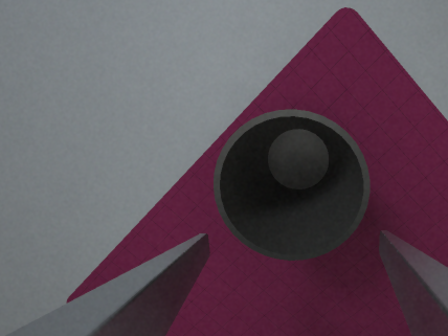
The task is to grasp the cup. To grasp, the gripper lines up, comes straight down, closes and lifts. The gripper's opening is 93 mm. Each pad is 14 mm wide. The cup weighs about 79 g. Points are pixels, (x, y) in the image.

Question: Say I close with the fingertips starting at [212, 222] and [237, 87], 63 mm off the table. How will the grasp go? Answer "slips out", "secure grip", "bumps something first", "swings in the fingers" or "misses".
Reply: slips out
